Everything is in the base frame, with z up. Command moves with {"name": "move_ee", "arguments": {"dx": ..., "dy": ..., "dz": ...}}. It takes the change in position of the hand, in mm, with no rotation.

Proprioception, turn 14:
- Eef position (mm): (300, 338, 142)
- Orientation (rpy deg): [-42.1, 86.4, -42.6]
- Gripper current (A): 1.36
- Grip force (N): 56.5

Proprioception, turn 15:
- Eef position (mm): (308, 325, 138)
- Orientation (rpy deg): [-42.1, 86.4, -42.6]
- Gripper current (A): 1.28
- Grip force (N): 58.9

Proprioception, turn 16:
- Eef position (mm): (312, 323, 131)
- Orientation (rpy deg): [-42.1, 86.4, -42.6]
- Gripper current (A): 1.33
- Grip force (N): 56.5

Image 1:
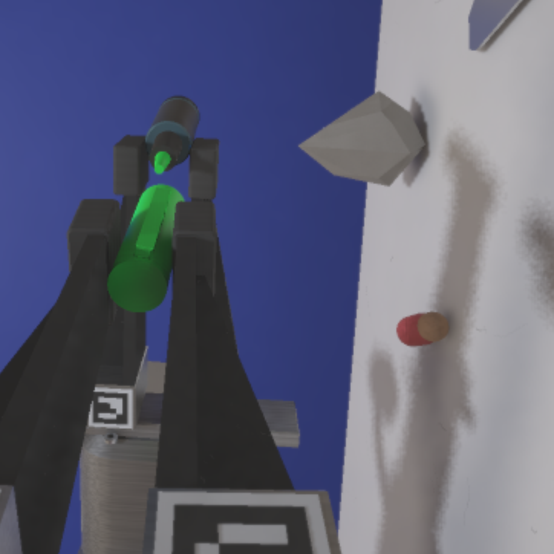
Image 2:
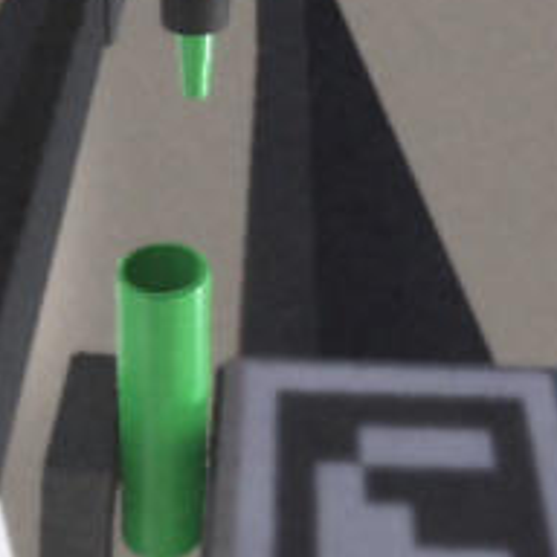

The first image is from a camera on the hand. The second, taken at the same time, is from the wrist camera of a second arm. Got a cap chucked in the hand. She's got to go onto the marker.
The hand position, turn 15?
(308, 325, 138)

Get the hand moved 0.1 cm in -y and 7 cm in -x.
{"name": "move_ee", "arguments": {"dx": -70, "dy": -1, "dz": 0}}

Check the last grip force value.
56.5 N
